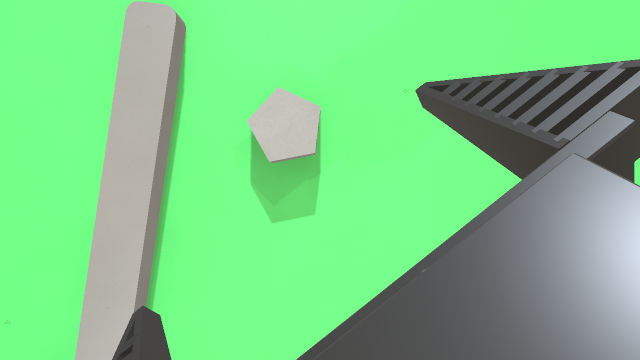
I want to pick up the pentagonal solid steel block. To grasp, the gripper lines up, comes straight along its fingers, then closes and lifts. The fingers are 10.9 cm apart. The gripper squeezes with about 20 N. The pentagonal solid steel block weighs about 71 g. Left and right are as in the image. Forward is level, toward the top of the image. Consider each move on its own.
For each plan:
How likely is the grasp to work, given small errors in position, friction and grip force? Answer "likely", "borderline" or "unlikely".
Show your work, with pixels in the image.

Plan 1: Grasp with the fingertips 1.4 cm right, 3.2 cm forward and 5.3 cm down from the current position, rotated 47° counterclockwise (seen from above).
Open fingertips: [317, 248] and [337, 7]
Their height above the table: 0.9 cm
Way in: clear.
Between the pads: nothing. They close 0.1 cm to the side of it.
Answer: unlikely

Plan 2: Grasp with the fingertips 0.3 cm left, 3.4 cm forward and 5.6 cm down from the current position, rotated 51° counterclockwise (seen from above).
Open fingertips: [288, 244] and [291, 7]
Their height above the table: 0.5 cm
Way in: clear.
The fingers overlap it by 1.2 cm from their tips.
Width at the pads: 3.0 cm
Once gripped, the pads press on it about 20° from head-on.
Weight: about 71 g
Center of mass: [287, 127]
The pads can hold that.
Answer: likely

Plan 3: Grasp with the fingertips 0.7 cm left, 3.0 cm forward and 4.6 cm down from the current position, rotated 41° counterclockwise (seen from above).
Open fingertips: [256, 253] and [302, 5]
Their height above the table: 1.6 cm
Way in: clear.
Between the pads: nothing. They close 0.1 cm short of it.
Answer: unlikely
